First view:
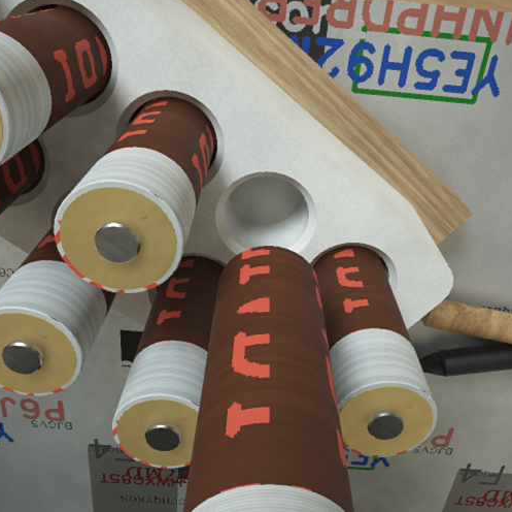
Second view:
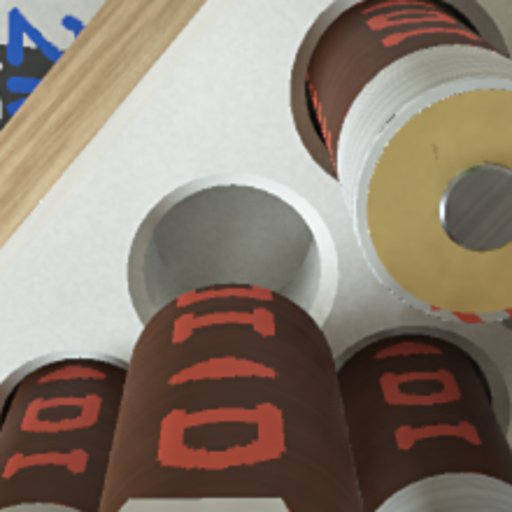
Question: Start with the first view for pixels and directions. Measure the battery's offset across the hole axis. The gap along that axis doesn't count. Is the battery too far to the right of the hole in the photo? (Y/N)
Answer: Y
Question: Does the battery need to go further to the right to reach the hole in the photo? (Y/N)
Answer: N
